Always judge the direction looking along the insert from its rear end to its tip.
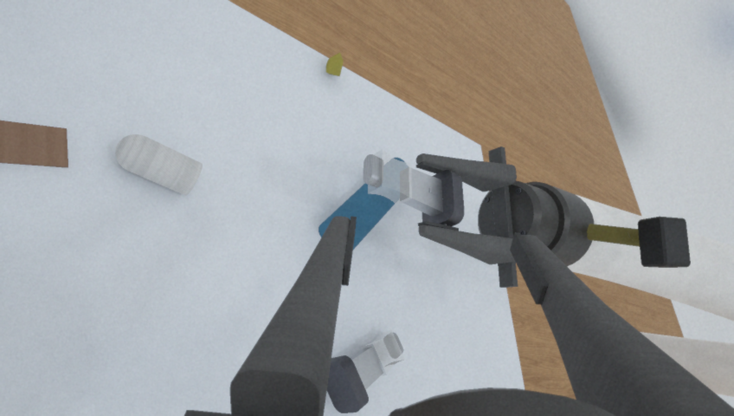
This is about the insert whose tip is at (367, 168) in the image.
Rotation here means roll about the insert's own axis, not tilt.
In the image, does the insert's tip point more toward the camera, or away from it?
Toward
